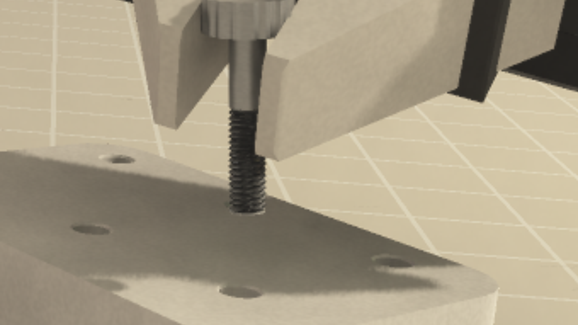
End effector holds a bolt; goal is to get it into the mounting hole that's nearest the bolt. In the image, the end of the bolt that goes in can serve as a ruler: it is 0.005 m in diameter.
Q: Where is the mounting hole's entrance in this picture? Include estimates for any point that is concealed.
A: [240, 290]
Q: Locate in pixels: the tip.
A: [247, 211]
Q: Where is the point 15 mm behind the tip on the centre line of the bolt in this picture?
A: [247, 99]
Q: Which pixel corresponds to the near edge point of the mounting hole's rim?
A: [239, 296]
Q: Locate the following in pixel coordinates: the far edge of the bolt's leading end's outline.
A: [247, 206]
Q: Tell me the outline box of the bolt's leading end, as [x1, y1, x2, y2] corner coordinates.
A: [229, 206, 265, 216]
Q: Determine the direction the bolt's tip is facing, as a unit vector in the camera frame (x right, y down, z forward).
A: [0.01, 0.97, 0.26]
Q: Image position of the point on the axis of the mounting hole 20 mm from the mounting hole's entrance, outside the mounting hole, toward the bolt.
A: [256, 145]
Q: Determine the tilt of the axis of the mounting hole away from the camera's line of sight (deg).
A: 72
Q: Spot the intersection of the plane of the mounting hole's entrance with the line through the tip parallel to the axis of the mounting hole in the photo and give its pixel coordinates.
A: [238, 293]
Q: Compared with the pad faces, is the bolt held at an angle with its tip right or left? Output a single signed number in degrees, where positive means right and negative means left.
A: 12
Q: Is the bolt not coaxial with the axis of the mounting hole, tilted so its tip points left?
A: no
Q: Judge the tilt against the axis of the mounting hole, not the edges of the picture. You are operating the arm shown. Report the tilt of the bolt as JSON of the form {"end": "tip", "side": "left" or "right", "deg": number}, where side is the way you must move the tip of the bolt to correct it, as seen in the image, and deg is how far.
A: {"end": "tip", "side": "left", "deg": 6}
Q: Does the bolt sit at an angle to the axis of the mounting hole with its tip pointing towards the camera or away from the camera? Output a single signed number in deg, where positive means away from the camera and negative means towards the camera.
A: 1
